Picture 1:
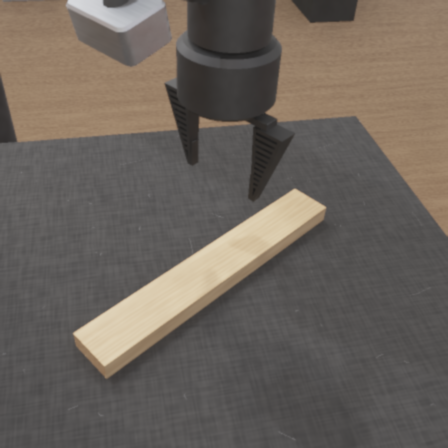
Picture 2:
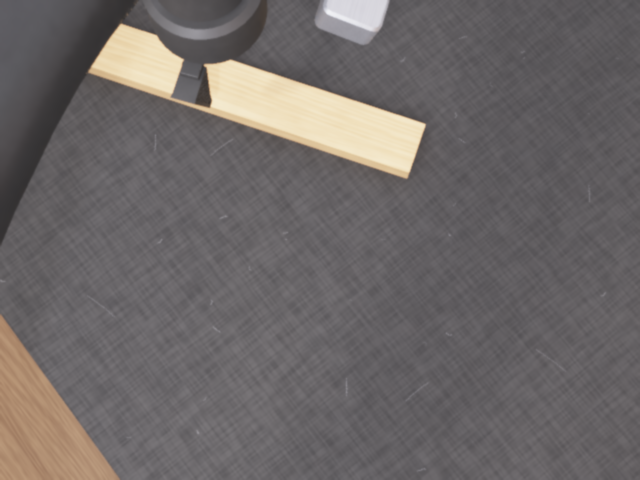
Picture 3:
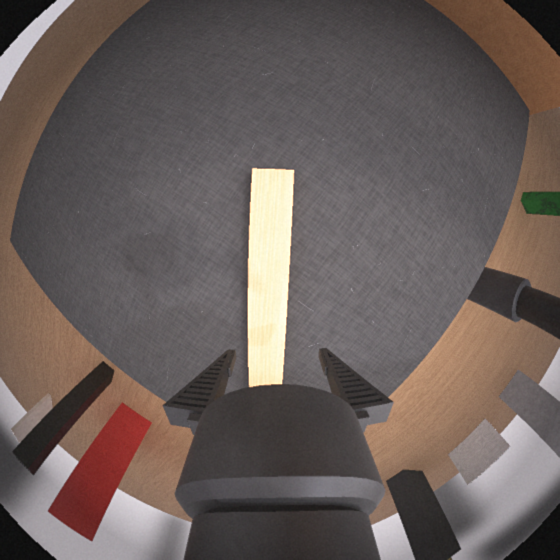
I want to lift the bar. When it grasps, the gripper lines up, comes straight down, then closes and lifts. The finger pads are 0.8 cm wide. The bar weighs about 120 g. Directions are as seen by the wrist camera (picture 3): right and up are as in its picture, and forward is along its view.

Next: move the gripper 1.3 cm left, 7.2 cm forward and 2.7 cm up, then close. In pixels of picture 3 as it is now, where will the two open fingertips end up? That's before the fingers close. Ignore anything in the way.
[236, 306] and [295, 306]

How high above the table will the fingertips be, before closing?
2.2 cm

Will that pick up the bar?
No.
